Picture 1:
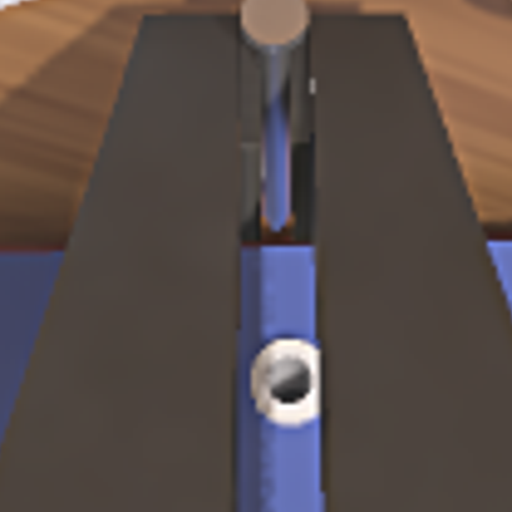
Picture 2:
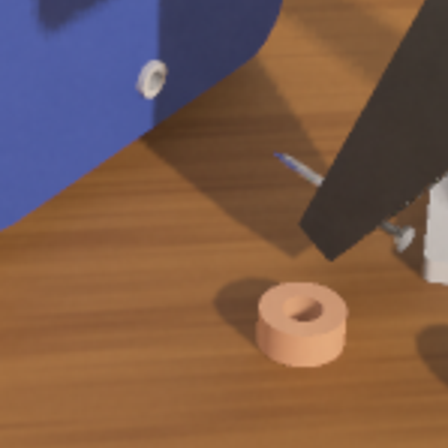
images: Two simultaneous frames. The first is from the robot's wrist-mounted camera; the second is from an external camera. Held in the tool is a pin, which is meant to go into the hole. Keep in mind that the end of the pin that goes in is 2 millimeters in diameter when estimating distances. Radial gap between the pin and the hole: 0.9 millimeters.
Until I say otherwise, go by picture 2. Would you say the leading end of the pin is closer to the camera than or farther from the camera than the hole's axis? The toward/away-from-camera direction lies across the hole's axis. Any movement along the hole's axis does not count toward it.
farther
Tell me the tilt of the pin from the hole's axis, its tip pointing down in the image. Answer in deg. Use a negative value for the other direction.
-7.7
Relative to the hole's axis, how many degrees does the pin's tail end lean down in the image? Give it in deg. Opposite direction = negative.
+7.7
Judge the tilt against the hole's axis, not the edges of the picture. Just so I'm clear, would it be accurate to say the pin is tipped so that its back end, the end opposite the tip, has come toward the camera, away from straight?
No
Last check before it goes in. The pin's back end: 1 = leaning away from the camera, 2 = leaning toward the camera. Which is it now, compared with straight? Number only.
1
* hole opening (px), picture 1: (289, 379)
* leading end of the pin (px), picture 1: (276, 230)
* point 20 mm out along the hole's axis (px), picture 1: (280, 302)
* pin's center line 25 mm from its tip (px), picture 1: (274, 48)
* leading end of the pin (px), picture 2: (274, 152)
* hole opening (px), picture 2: (154, 80)
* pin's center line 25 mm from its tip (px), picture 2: (387, 227)
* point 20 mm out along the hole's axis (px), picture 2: (245, 123)
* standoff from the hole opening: 26.6 mm
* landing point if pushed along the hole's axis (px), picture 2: (153, 95)
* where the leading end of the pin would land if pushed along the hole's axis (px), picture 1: (289, 340)
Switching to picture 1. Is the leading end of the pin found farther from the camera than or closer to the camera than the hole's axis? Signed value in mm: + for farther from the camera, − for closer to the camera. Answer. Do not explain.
+3.2
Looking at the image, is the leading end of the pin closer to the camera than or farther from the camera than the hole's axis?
farther
